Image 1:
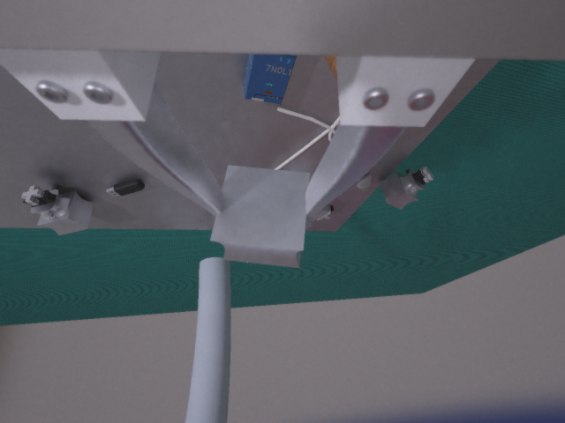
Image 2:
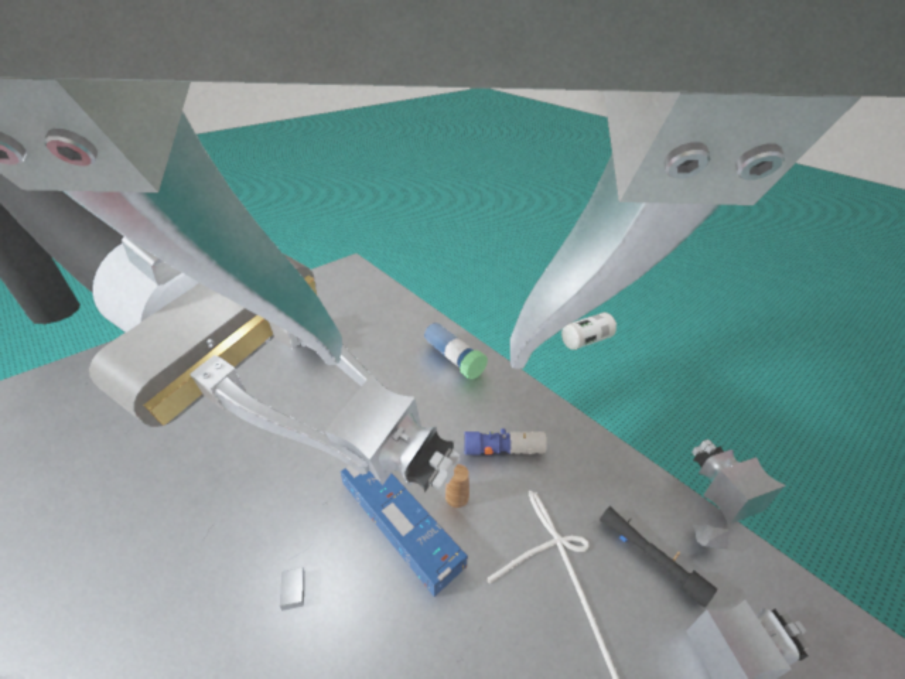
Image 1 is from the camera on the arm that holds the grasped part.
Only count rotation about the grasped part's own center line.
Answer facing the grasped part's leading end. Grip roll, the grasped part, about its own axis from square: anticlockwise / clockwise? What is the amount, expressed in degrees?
Anticlockwise, 6°
